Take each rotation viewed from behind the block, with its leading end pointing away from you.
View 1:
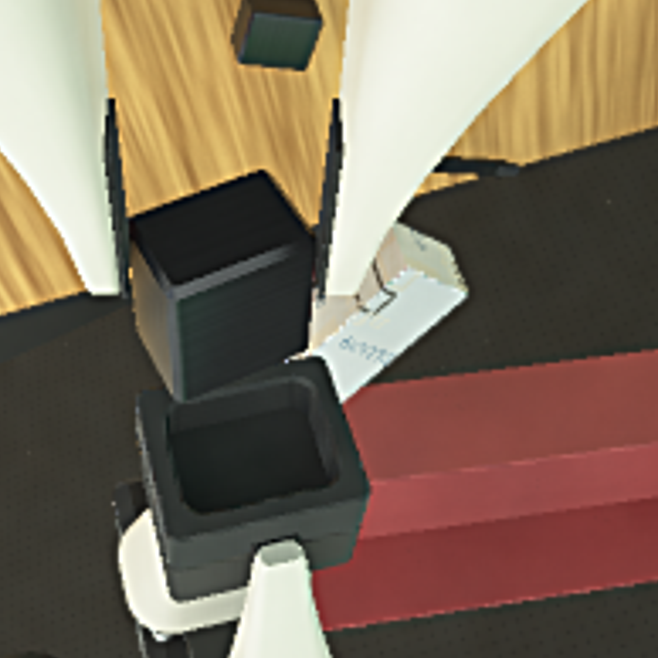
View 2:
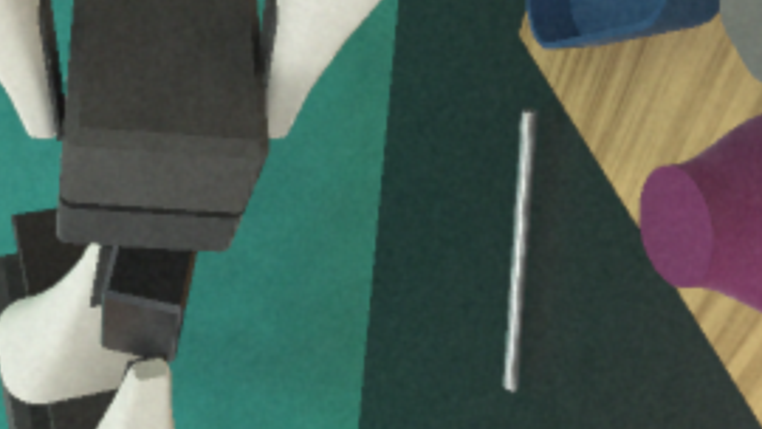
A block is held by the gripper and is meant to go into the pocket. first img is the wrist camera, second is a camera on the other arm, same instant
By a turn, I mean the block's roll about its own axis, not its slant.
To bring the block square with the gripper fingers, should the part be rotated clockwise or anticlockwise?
clockwise
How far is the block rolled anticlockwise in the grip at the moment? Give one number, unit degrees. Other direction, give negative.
26
